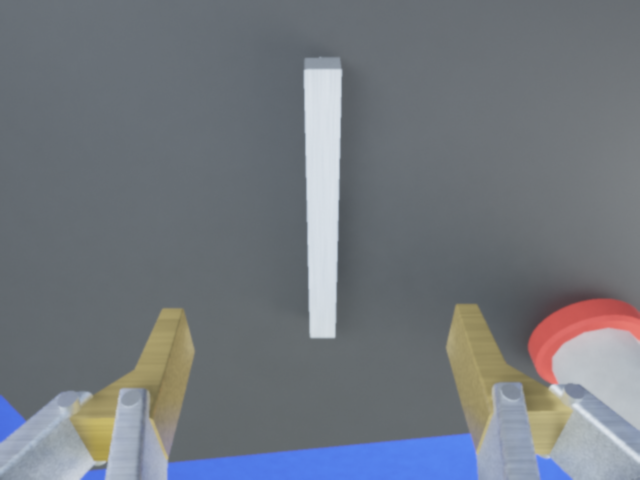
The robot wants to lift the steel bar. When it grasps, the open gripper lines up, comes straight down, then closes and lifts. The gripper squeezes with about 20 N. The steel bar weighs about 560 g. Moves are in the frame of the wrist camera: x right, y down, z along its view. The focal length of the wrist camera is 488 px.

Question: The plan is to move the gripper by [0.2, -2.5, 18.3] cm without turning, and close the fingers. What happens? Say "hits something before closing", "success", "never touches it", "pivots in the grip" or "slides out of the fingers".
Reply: success

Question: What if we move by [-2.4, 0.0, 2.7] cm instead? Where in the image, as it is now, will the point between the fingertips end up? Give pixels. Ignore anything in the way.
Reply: [253, 315]

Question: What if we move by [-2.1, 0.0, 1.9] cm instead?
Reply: [260, 319]

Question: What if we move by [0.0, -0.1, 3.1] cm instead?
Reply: [320, 310]
